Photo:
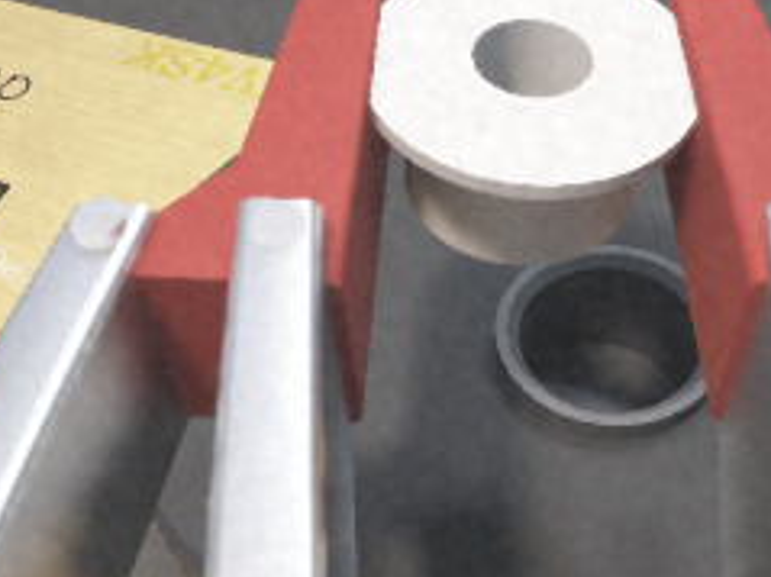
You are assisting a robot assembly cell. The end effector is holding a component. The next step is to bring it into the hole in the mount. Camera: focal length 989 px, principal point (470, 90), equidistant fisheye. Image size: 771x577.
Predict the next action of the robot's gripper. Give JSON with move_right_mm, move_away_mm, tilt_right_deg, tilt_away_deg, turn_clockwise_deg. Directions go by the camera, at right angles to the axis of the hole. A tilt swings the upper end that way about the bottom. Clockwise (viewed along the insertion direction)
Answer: {"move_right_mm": 13.8, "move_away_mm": 11.3, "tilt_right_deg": -3, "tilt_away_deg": 4, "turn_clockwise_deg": 0}
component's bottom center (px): (520, 175)
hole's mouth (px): (612, 328)
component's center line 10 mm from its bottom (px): (527, 111)
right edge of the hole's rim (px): (704, 336)
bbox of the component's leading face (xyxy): [405, 97, 633, 265]
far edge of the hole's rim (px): (616, 261)
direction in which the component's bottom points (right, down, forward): [-0.04, 0.74, 0.67]
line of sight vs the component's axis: 43°
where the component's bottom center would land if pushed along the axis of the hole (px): (511, 379)
